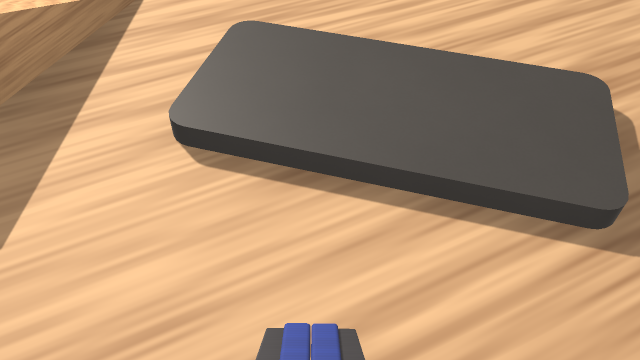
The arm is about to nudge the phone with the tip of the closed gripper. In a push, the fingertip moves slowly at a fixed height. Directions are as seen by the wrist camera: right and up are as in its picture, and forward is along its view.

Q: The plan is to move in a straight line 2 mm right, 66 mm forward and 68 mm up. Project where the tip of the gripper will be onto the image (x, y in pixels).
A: (318, 108)

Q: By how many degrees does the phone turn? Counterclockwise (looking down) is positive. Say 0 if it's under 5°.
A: -19
